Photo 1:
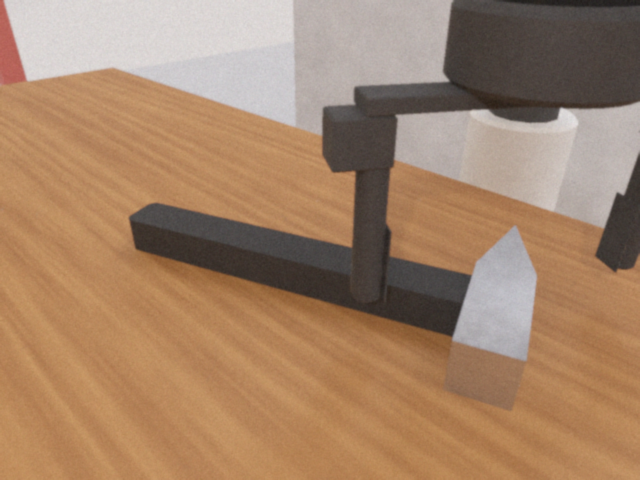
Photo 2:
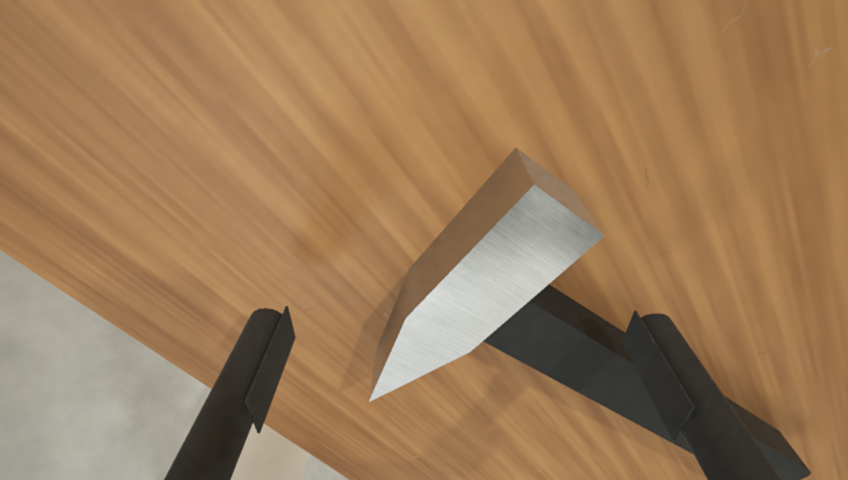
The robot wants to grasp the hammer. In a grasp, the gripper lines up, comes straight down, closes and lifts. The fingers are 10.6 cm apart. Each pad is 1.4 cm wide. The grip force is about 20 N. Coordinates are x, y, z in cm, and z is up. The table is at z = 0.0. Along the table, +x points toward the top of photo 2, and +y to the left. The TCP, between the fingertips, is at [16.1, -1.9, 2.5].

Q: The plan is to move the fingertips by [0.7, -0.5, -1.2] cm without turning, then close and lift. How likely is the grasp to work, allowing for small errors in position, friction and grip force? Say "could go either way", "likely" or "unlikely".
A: could go either way

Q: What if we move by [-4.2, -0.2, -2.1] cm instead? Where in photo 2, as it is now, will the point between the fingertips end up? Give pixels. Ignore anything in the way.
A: [457, 360]

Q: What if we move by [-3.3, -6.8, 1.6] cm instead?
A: [665, 436]
